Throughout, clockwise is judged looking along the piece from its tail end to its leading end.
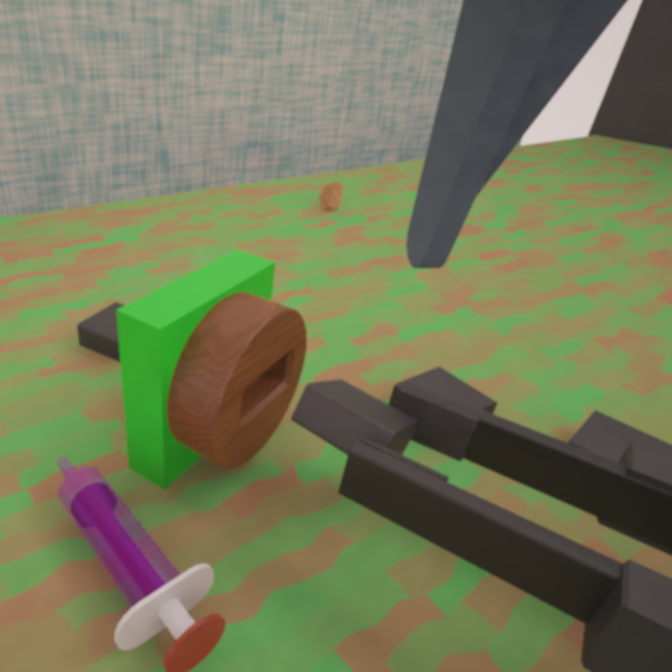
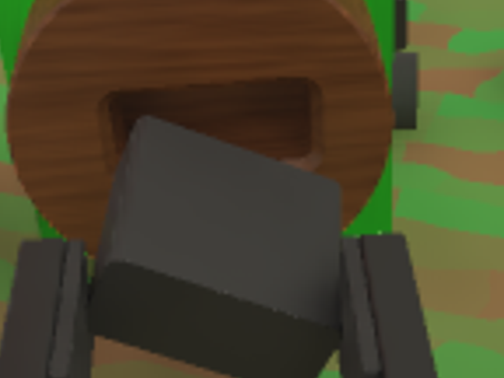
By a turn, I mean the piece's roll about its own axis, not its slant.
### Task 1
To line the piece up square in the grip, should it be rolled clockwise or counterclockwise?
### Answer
counterclockwise
